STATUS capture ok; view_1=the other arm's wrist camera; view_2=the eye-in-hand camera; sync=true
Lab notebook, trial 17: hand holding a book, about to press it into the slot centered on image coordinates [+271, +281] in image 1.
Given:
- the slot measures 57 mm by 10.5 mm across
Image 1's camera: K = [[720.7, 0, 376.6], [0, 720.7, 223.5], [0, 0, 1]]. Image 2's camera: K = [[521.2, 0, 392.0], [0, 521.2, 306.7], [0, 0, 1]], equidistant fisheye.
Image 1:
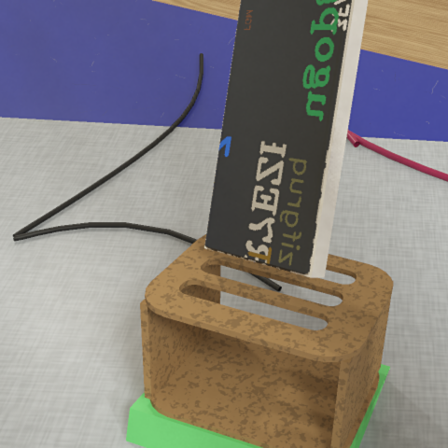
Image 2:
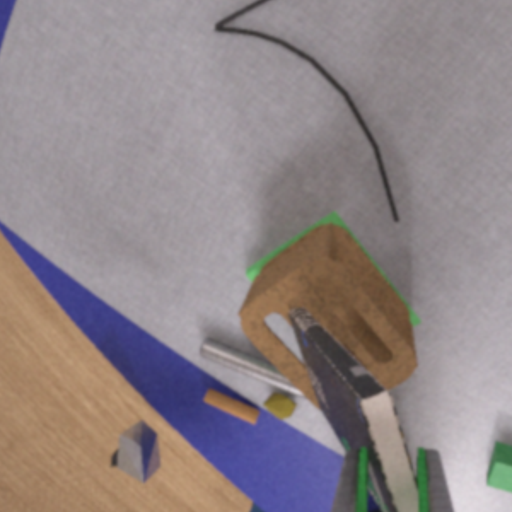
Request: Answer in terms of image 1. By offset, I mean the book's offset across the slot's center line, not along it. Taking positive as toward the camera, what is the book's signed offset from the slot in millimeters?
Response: +6.8 mm
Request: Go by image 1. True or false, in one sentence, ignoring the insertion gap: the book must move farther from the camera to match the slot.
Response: True, it must move farther from the camera.
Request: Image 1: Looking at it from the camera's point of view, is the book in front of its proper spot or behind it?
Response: front
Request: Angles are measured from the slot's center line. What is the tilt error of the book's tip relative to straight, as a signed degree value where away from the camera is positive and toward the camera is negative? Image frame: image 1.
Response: -24°
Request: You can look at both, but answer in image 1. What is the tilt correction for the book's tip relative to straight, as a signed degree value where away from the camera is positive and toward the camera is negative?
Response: +24°
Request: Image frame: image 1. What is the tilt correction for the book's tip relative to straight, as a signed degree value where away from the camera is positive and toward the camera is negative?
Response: +24°
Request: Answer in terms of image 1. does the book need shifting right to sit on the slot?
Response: yes
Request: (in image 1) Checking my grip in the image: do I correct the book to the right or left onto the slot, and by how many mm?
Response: Right, 4.4 mm
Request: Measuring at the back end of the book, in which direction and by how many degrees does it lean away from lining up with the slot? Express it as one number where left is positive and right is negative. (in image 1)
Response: -6°
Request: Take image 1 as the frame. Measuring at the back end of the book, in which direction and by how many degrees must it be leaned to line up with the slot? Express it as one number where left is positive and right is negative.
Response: +6°
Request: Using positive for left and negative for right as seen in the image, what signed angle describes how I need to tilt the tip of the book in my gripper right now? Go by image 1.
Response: -6°
